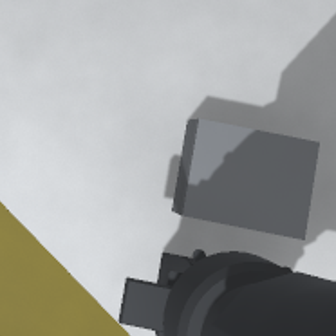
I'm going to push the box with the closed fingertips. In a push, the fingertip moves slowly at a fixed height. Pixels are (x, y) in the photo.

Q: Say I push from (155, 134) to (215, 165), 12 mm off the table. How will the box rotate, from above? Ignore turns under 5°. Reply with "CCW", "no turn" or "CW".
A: no turn
